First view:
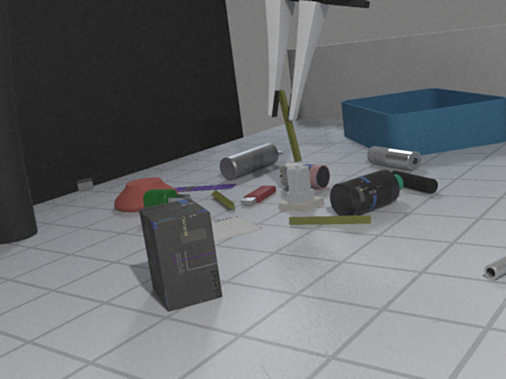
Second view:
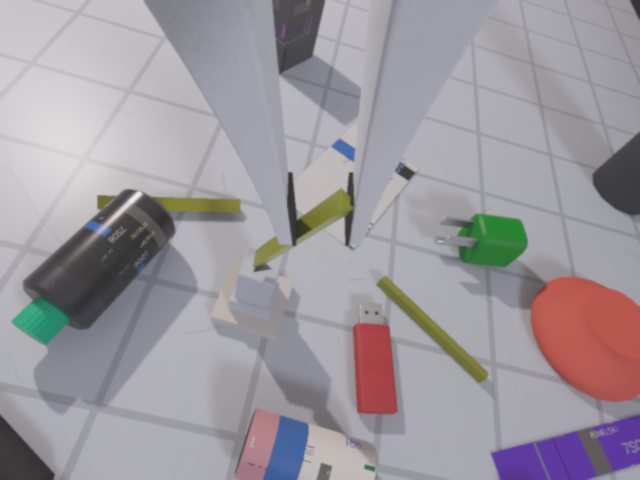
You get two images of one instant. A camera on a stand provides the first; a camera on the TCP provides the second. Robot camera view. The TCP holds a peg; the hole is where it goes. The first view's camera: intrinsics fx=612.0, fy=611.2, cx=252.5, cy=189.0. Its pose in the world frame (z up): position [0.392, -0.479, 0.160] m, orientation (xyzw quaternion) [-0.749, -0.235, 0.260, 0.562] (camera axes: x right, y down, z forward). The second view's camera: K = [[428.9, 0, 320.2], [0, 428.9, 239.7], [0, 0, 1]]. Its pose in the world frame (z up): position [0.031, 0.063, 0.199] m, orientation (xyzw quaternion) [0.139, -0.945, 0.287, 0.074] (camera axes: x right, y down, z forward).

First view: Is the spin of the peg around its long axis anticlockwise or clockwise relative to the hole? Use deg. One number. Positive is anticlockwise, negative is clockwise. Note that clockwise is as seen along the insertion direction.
12

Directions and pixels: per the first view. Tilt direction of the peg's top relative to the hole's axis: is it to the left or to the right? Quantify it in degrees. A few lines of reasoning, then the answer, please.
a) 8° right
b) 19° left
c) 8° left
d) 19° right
Lower end at (298, 161)
50 mm back along its center line: (286, 111)
If it were straight, that would be at (292, 109)
The difference has a component of 7.0 px to the left
At about 1.06 px/mm, that's 7.0 / 1.06 = 6.6 mm
Its top leans asin(6.6 / 50) = 8° that way, so its lower end points to the right
Final answer: c

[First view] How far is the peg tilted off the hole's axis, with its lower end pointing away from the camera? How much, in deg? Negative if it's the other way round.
-19

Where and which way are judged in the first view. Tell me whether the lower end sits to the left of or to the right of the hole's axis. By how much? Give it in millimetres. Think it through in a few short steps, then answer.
Lower end at (298, 161), hole at (297, 167)
Gap along the axis ≈ 5.5 mm
Pushed straight in, it lands at (299, 167)
Its miss has a component of 1.8 px to the right
Scale that way ≈ 1.05 px/mm
Offset = 1.8 / 1.05 = 1.7 mm
Final answer: 1.7 mm right
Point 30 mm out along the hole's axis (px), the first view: (293, 136)
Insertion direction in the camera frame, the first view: [0.13, 0.96, 0.23]
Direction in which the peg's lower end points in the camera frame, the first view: [0.23, 0.97, -0.10]
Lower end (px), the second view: (258, 260)
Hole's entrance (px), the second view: (261, 265)
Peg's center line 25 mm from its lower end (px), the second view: (281, 245)
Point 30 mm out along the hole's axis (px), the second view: (270, 226)
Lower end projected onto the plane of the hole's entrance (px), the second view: (257, 266)

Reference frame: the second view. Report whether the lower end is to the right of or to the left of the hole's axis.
Left

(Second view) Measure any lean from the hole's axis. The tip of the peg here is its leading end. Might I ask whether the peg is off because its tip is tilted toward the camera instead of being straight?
No
